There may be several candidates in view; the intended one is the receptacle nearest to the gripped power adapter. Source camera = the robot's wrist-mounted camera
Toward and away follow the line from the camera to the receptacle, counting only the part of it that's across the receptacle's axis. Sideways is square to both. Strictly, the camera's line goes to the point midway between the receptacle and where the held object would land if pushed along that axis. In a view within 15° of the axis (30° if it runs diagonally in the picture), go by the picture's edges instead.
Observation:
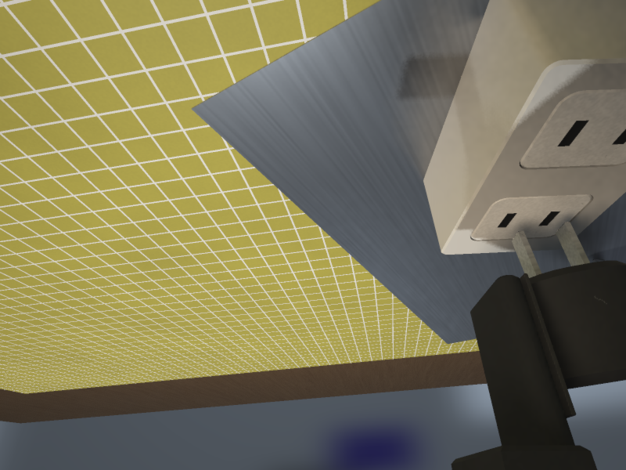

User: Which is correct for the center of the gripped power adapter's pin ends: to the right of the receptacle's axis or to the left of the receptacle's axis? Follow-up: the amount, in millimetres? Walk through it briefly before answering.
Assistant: Tip at (539, 230), receptacle at (527, 219)
Gap along the axis ≈ 4.4 mm
Pushed straight in, it lands at (534, 217)
Its miss has a component of 6.5 px right
Scale that way ≈ 3.85 px/mm
Offset = 6.5 / 3.85 = 1.7 mm
Answer: Right, 1.7 mm
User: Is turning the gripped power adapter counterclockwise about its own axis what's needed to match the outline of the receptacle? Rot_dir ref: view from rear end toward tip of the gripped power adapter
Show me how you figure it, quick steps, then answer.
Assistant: Across its tip, its midline runs from (514, 235) to (564, 225)
Matched to the receptacle, that would run from (515, 233) to (562, 227)
So it's rolled about 9° counterclockwise
Answer: No
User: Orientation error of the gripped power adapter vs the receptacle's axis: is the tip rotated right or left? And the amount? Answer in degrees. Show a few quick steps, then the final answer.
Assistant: Tip at (539, 230)
30 mm back along its center line: (586, 335)
If it were straight, that would be at (582, 333)
The difference has a component of 3.3 px right
At about 4.65 px/mm, that's 3.3 / 4.65 = 0.7 mm
Its rear end leans asin(0.7 / 30) = 1° that way, so its tip points left
Answer: Left, 1 degree
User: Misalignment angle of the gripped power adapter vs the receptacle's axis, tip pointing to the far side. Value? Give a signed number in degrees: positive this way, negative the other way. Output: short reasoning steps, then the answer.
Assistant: If it were straight, the gripped power adapter would be seen about 64° from end-on
It's seen about 71° from end-on
Its rear end leans 71 - 64 = 7° to the far side, so its tip points to the near side
Answer: -7
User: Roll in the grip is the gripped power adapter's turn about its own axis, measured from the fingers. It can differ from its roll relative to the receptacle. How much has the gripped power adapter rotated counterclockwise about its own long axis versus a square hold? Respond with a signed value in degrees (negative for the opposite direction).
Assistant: +9
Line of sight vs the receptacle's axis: 63 degrees
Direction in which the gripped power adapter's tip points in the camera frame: [-0.14, -0.88, 0.45]
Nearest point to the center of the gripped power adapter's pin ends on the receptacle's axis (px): (533, 232)
